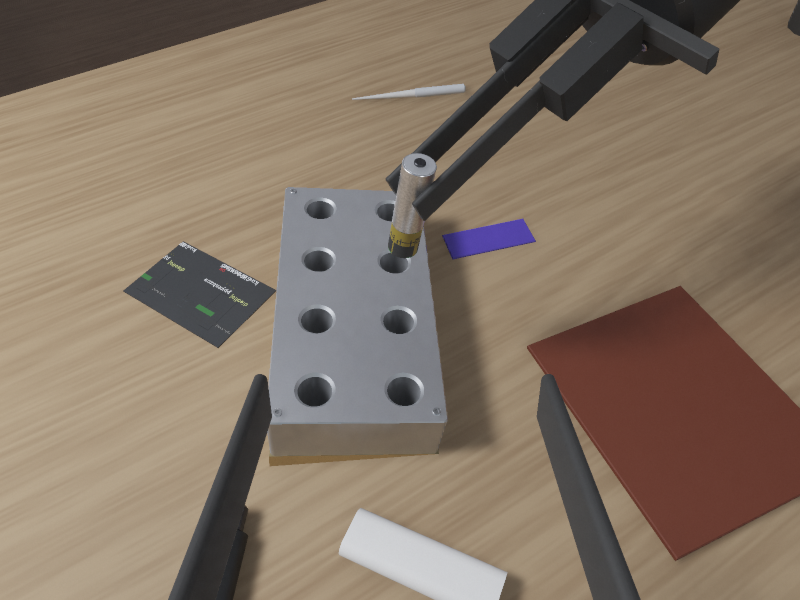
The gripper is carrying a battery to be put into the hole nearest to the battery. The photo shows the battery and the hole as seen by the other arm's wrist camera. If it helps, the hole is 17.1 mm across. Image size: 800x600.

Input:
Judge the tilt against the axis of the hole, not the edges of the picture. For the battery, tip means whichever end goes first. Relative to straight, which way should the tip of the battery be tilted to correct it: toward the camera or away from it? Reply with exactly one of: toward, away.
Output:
toward

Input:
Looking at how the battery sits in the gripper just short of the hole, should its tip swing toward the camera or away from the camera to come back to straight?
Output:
Its tip should swing 2° toward the camera.

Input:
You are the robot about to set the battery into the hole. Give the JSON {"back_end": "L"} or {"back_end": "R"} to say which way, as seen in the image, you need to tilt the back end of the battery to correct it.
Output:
{"back_end": "L"}

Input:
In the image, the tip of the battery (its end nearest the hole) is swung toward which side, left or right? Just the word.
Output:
left

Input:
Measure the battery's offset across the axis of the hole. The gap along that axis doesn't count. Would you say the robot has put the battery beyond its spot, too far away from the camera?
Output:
No

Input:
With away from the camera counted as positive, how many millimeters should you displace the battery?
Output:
3 mm

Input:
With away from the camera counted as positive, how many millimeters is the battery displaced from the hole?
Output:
-3 mm

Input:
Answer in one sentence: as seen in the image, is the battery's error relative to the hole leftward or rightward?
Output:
Its error is leftward.

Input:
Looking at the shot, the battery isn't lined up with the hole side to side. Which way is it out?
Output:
Left
